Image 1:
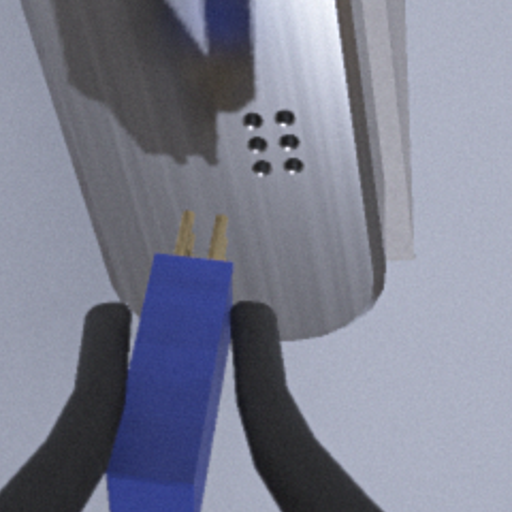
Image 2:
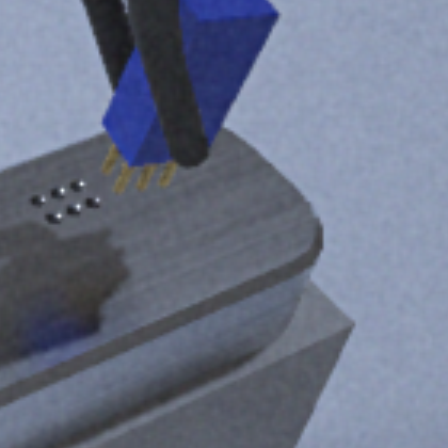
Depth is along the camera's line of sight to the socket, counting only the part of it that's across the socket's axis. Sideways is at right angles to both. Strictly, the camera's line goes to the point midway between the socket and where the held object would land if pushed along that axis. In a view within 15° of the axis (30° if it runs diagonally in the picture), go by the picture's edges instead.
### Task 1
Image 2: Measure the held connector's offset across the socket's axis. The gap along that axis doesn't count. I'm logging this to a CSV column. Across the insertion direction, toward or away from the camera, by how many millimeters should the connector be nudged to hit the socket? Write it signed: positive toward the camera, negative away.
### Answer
-2

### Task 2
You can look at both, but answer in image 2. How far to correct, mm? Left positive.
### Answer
8 mm

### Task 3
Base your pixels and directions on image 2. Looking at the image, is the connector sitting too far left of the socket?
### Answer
No

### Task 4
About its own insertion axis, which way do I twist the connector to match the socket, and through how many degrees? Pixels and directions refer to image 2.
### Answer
Counterclockwise, through 10 degrees.

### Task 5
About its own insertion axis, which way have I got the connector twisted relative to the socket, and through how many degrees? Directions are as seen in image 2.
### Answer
Clockwise, through 10 degrees.

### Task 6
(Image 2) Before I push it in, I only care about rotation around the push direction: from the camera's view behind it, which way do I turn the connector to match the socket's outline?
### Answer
Counterclockwise

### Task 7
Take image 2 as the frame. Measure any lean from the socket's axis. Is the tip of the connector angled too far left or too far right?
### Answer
Too far left

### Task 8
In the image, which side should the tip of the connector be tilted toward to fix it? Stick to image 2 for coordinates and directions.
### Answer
Right

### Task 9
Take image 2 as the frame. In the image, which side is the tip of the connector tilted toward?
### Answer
Left
